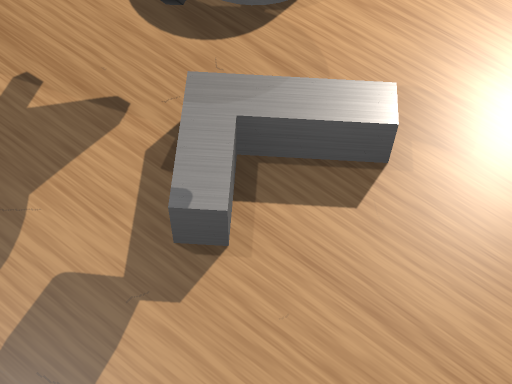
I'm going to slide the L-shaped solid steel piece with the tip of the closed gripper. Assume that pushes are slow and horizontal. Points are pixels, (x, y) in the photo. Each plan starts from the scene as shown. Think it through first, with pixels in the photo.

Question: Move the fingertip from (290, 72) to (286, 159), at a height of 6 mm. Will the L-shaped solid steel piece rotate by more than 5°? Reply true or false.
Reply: Center of mass: (261, 137)
Looking along the push, its line passes 12 mm left of the center of mass.
Pushing on the left turns it clockwise.
Answer: true

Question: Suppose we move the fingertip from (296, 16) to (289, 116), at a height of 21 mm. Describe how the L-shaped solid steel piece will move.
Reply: Center of mass: (261, 137)
Looking along the push, its line passes 11 mm left of the center of mass.
Pushing on the left turns it clockwise.
Answer: It slides, and turns clockwise by about 10° (seen from above).

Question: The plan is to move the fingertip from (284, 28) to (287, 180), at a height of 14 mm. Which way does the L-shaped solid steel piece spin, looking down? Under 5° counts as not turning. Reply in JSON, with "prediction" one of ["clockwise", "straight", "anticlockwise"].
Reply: Center of mass: (261, 137)
Looking along the push, its line passes 11 mm left of the center of mass.
Pushing on the left turns it clockwise.
Answer: {"prediction": "clockwise"}
